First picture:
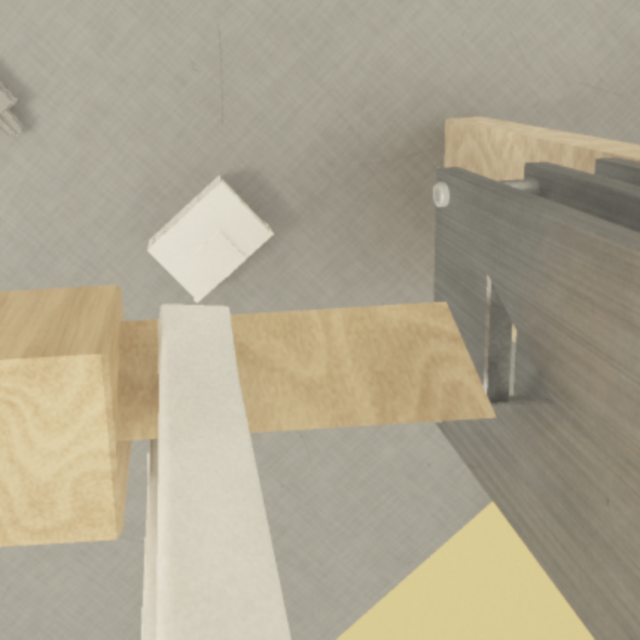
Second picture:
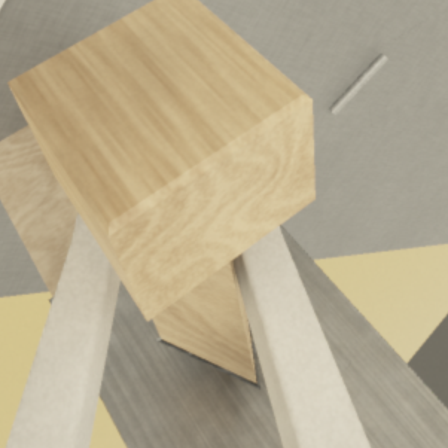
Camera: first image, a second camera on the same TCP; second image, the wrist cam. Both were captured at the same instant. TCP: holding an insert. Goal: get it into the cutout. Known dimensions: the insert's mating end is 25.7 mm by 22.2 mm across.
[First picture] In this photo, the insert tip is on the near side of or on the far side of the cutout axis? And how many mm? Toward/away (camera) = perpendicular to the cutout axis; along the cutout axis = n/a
near side, 3 mm

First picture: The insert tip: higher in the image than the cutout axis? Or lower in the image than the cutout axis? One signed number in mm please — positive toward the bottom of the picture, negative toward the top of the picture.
3

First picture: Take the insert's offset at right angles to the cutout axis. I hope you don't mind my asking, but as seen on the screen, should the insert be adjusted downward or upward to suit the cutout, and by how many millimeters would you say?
Upward, 3 mm

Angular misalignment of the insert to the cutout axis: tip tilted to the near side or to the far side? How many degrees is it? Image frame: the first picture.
0°
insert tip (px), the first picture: (459, 377)
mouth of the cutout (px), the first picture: (505, 359)
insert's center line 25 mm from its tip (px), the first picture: (331, 385)
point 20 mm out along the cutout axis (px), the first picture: (405, 365)
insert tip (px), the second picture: (219, 331)
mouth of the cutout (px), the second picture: (219, 332)
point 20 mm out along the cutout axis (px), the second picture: (210, 300)
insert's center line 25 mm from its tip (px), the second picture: (206, 287)
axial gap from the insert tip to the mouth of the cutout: 11 mm
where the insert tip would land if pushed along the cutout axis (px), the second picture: (224, 347)
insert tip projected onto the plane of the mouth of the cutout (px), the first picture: (514, 374)
